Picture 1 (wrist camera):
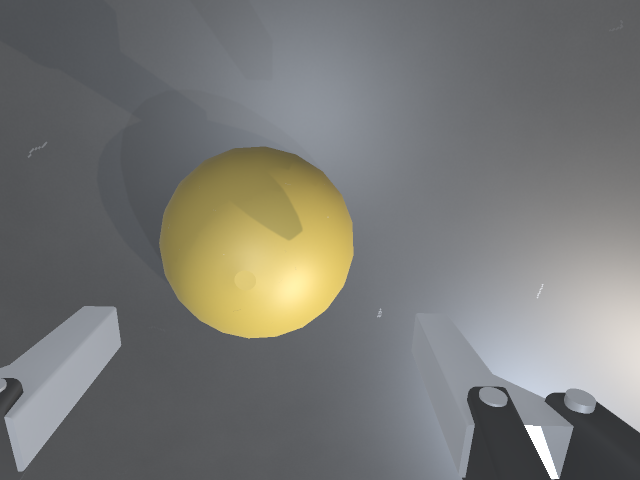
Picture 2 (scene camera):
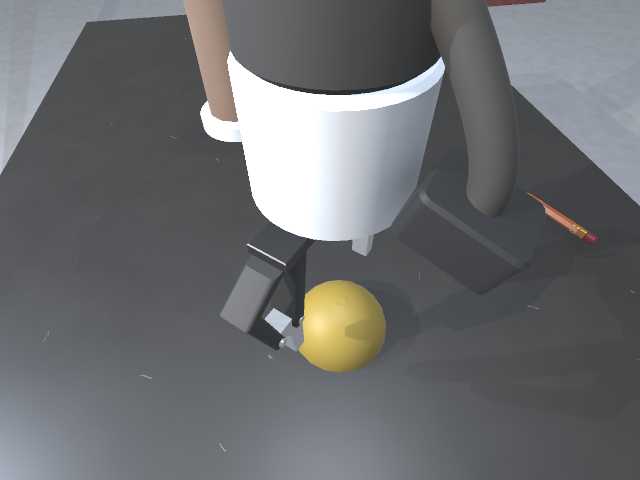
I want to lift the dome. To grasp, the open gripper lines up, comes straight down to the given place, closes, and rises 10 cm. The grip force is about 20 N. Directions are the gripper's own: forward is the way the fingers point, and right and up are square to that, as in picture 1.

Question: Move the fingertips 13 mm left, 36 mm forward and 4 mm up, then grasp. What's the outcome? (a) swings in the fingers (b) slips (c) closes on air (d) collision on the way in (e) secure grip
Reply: b
